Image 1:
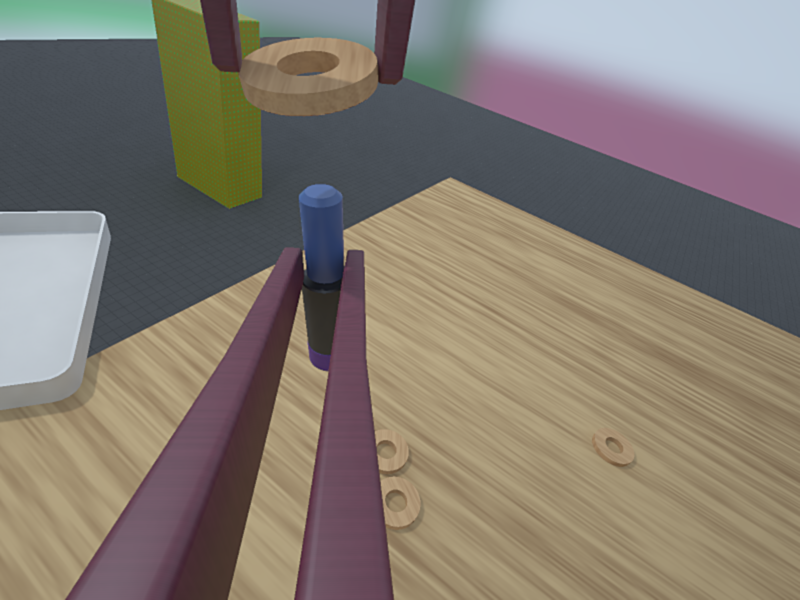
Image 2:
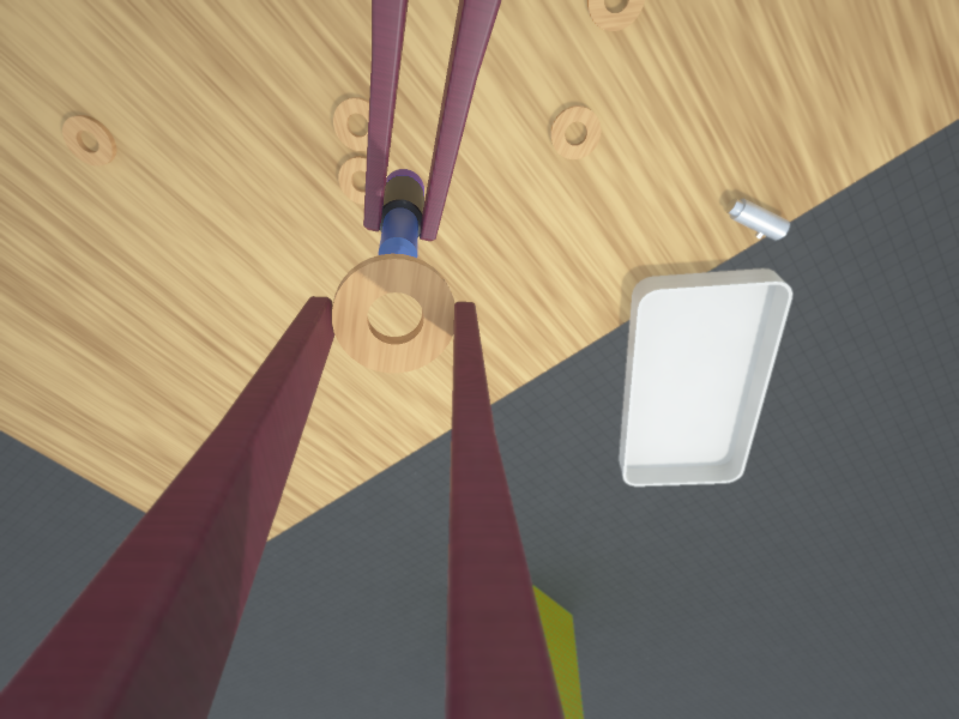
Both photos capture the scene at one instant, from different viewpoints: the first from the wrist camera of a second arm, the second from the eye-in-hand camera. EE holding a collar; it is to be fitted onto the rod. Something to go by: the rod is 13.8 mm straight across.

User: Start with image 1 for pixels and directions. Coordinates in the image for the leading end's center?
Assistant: (311,84)
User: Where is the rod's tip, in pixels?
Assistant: (320,191)
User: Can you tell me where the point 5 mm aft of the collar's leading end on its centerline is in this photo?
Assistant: (308,65)
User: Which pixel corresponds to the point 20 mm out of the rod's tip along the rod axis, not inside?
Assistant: (316,127)
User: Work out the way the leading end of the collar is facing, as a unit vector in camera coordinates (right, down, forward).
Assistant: [0.01, 0.64, 0.76]
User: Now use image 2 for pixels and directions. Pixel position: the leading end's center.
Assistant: (394,312)
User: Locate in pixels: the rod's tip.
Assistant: (397,258)
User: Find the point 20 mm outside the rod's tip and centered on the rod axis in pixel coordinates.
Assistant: (395,284)
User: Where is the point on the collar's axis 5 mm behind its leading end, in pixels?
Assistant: (395,318)
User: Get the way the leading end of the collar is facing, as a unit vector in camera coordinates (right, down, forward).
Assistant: [-0.19, -0.46, 0.87]
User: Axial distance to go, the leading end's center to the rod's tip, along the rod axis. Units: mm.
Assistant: 30 mm
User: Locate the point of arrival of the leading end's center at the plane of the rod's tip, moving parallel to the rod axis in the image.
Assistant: (398,269)
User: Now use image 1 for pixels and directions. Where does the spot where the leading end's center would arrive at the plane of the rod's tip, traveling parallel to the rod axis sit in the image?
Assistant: (318,185)
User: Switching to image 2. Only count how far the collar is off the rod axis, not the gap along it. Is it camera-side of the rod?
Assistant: No.
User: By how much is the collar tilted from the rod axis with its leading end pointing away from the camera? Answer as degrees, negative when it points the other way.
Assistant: 9
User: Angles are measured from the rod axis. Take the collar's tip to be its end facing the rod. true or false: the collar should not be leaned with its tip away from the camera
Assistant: true
